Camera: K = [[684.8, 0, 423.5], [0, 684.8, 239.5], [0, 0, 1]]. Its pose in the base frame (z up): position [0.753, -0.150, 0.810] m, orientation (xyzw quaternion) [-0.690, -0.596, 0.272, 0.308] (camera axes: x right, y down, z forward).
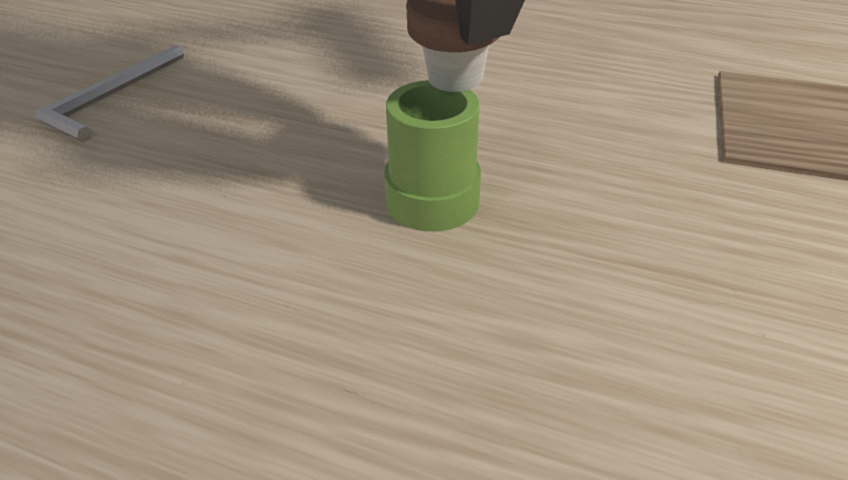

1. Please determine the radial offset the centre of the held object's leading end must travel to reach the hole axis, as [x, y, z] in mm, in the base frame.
[16.9, -11.6, 0.0]
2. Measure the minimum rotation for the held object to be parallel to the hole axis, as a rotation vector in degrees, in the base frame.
[-1, -2, 0]
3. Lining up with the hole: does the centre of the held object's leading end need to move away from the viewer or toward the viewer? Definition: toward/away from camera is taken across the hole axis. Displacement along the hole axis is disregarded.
toward
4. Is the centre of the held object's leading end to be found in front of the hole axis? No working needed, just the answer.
no
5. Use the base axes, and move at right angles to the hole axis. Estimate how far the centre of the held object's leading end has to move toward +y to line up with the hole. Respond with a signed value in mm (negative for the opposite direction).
-11.6
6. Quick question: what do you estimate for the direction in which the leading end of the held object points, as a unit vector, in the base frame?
[-0.04, 0.03, -1.00]
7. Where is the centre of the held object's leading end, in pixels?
(455, 76)
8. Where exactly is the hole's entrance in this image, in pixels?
(432, 102)
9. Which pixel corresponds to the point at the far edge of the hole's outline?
(433, 85)
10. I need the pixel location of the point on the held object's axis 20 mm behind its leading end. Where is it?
(455, 29)
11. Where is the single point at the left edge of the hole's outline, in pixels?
(397, 102)
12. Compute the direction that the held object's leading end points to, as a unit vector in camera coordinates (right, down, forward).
[0.03, 0.72, 0.69]
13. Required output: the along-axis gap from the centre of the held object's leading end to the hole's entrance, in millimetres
0.6 mm
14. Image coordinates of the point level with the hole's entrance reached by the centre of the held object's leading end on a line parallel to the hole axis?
(455, 78)
